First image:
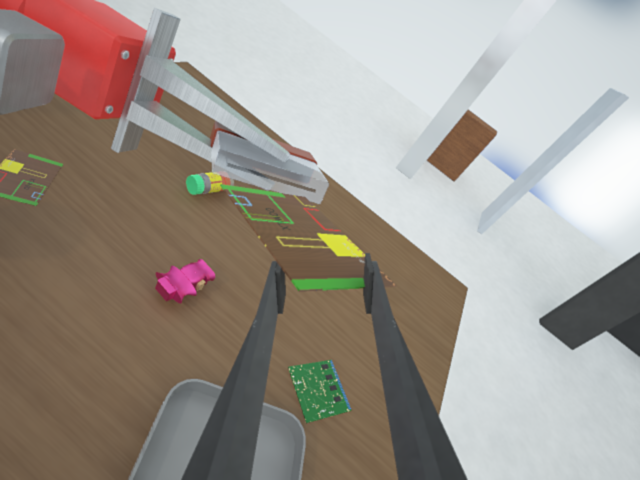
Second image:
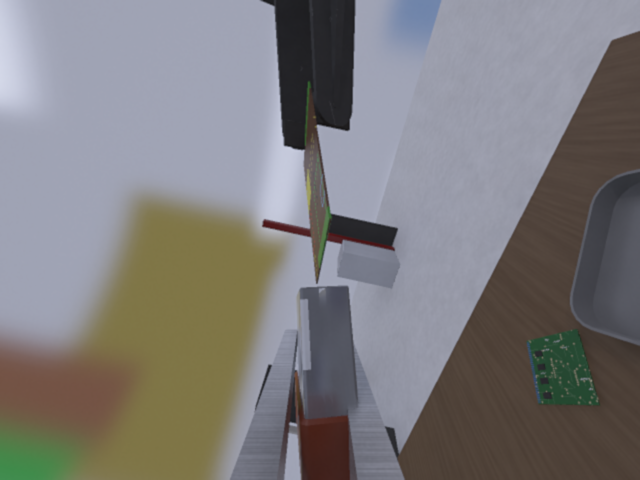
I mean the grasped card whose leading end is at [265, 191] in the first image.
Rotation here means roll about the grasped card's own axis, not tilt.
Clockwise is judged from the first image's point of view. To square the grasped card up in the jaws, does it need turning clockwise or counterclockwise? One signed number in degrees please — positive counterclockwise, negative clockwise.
26

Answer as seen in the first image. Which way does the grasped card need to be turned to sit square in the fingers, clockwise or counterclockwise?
counterclockwise

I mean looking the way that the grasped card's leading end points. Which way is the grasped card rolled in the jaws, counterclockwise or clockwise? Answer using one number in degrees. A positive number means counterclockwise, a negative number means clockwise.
-26
